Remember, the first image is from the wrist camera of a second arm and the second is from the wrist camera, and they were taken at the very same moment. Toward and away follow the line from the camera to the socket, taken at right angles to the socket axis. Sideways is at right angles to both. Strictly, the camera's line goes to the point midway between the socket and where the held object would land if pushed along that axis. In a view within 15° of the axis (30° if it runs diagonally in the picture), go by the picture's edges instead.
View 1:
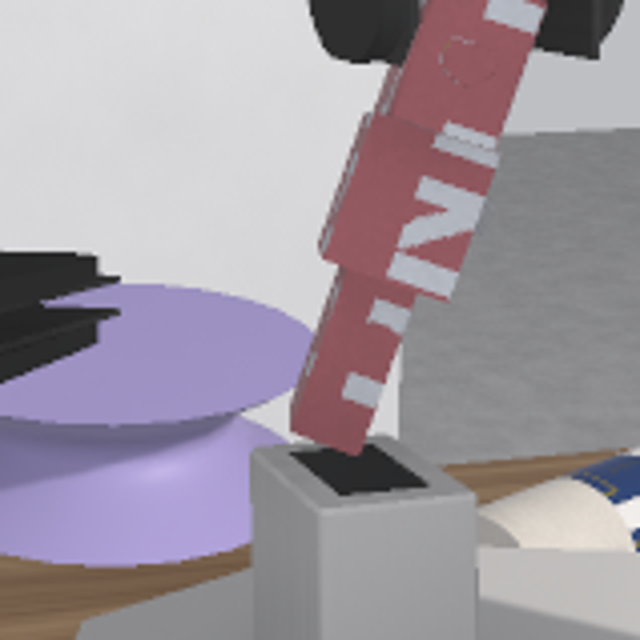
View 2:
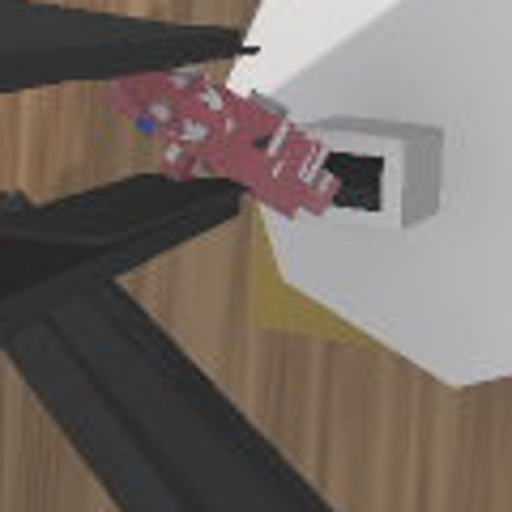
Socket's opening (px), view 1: (357, 468)
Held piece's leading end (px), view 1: (321, 433)
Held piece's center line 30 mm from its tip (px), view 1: (439, 99)
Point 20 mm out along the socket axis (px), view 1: (353, 227)
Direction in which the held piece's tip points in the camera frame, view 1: [-0.33, 0.94, 0.03]
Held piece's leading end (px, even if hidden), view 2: (302, 184)
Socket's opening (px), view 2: (341, 179)
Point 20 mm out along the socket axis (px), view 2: (281, 201)
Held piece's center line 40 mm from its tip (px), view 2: (186, 108)
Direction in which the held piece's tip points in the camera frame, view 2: [0.38, 0.36, 0.85]
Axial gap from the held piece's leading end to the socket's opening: 1.6 mm
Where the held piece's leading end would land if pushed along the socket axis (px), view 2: (307, 182)
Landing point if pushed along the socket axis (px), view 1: (322, 451)
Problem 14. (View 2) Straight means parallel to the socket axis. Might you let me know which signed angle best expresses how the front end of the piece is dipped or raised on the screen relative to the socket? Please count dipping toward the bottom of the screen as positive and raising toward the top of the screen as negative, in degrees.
+19°
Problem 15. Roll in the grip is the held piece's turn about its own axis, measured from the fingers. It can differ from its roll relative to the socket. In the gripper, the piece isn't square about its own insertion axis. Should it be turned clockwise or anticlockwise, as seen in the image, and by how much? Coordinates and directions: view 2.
anticlockwise, 23°
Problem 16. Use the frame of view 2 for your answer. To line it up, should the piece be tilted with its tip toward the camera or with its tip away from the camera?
Tilt it 10° with its tip toward the camera.
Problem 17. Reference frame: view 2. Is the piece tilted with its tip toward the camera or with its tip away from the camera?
It's tilted 10° with its tip away from the camera.
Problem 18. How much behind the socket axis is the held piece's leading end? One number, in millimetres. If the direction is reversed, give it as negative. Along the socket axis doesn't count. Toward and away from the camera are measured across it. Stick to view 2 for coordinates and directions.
+5.2
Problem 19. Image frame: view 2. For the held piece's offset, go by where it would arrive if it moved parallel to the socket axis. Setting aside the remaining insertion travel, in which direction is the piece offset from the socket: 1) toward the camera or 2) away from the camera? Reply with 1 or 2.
2
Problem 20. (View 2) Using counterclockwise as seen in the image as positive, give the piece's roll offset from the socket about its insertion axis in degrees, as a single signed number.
-20
